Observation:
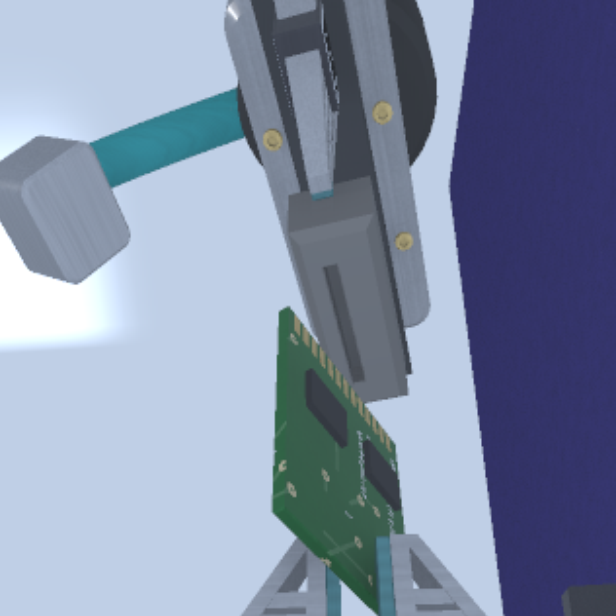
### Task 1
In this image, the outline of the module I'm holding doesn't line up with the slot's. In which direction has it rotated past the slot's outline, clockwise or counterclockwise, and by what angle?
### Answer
Counterclockwise, 20°.

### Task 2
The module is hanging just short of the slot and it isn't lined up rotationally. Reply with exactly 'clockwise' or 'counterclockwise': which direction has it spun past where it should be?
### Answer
counterclockwise

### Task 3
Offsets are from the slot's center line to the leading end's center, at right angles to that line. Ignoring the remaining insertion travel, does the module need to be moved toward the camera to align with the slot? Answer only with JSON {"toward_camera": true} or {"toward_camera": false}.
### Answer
{"toward_camera": false}

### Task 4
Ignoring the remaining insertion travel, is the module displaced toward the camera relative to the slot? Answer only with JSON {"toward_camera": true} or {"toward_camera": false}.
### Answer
{"toward_camera": true}

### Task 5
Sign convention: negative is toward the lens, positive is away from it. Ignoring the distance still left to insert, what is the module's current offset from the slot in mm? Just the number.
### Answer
-30.6

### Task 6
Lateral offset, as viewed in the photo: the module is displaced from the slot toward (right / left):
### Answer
Left

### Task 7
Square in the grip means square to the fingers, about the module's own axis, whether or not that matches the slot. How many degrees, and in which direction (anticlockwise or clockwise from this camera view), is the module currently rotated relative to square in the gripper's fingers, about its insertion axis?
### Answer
32°, anticlockwise

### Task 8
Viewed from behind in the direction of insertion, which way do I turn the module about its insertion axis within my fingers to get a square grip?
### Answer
Clockwise
